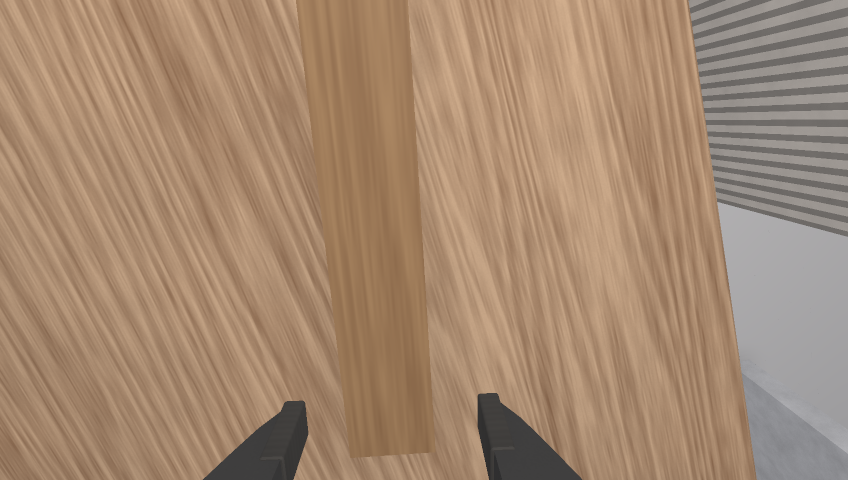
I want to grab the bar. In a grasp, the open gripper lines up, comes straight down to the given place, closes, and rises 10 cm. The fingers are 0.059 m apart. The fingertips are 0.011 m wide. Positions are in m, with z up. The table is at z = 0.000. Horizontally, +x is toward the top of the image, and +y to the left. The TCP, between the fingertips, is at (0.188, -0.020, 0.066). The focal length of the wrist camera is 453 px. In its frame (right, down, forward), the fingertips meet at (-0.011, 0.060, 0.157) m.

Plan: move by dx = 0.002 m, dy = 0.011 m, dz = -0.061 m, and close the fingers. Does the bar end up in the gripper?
Yes
